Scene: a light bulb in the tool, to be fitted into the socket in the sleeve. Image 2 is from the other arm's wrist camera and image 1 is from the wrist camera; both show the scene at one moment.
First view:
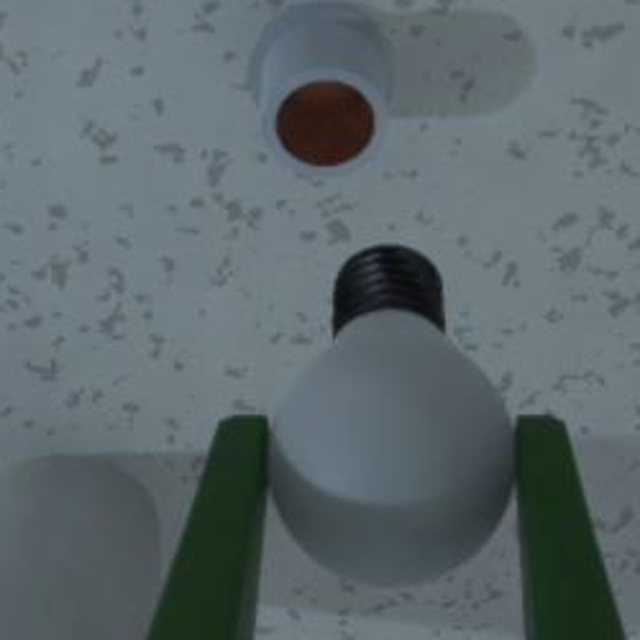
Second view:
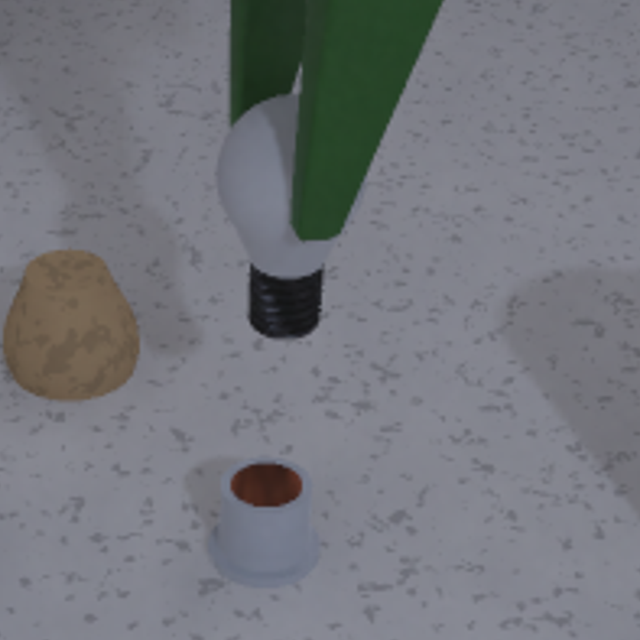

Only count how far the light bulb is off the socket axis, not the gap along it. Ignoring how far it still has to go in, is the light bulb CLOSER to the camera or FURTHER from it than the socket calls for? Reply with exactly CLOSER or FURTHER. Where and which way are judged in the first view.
FURTHER
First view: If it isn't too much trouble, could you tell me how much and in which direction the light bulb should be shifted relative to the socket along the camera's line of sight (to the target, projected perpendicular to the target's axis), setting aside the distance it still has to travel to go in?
4.5 mm toward the camera
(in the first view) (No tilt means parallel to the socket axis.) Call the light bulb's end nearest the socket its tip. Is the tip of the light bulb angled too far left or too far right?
Too far right
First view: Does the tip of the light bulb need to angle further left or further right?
Further left
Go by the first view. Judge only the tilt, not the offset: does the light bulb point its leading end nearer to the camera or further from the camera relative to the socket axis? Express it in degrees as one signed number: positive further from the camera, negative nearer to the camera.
1
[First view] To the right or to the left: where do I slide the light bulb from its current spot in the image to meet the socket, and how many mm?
To the left, 5.5 mm
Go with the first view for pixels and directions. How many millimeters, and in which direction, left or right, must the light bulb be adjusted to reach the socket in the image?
5.5 mm, left
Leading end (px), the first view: (387, 286)
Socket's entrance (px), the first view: (325, 124)
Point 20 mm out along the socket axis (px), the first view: (331, 213)
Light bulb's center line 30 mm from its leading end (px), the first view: (392, 489)
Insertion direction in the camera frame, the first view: [-0.09, -0.50, 0.86]
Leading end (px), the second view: (283, 320)
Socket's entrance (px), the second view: (266, 484)
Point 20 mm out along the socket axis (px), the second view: (270, 387)
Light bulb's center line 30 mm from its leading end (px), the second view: (292, 150)
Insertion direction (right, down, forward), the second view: [0.01, 0.70, 0.71]
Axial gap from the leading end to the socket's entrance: 28.3 mm
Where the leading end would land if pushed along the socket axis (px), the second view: (277, 461)
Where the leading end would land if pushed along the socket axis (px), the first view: (371, 150)
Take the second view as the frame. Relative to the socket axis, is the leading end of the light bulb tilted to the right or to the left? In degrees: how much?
0°
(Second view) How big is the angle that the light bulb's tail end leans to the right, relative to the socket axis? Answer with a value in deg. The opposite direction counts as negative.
0
